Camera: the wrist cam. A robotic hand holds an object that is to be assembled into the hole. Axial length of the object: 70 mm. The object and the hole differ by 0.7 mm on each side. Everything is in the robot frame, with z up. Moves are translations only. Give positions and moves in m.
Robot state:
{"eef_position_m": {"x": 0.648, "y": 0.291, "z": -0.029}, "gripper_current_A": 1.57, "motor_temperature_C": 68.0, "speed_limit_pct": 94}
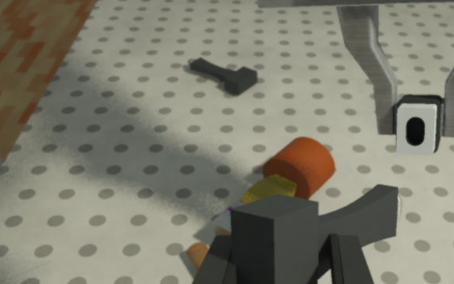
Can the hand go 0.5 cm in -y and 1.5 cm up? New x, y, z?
{"x": 0.648, "y": 0.286, "z": -0.014}
